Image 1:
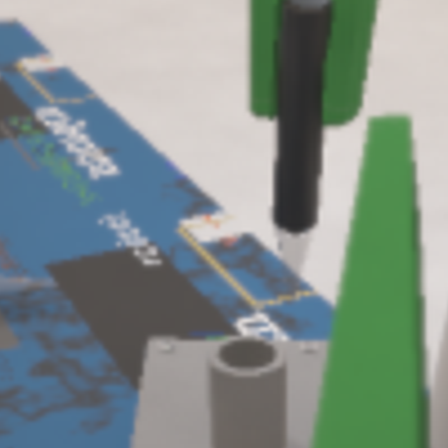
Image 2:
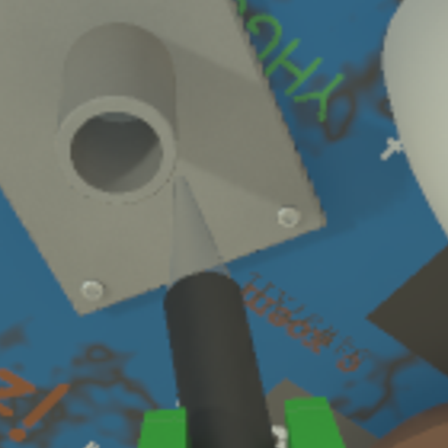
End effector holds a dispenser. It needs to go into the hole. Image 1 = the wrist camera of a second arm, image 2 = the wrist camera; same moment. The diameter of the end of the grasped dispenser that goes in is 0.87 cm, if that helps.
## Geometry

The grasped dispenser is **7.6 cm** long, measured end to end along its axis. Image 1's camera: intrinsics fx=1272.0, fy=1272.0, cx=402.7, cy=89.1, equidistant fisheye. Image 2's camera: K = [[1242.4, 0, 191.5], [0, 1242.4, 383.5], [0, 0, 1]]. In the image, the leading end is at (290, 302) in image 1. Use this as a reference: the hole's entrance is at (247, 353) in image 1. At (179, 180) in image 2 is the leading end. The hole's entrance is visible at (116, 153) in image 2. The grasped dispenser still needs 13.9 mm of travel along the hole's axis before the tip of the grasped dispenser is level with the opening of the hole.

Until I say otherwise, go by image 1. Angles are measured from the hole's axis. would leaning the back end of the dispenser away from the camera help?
yes
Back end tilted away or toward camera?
toward
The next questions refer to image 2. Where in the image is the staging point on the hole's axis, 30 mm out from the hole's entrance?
(112, 269)
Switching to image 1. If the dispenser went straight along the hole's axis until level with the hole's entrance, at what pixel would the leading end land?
(289, 354)
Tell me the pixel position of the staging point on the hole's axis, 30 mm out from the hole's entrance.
(246, 237)
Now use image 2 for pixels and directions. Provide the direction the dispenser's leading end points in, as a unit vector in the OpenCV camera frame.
[-0.13, -0.75, 0.64]
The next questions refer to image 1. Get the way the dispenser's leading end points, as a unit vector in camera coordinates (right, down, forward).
[-0.09, 0.86, 0.50]
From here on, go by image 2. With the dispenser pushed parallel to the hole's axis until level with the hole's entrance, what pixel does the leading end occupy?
(177, 131)
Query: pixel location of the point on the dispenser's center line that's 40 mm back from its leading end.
(222, 401)
